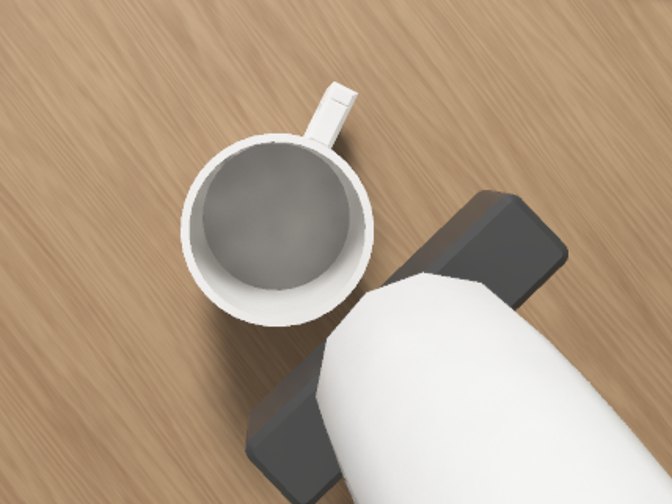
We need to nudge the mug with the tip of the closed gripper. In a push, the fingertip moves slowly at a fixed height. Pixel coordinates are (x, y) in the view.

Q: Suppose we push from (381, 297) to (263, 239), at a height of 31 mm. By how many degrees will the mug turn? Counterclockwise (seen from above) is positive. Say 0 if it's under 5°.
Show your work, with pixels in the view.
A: In the view, it goes mostly left.
The center of mass is at (282, 210).
The push's line passes below the center of mass.
Pushing left, below the center of mass, turns it clockwise.
Answer: -26
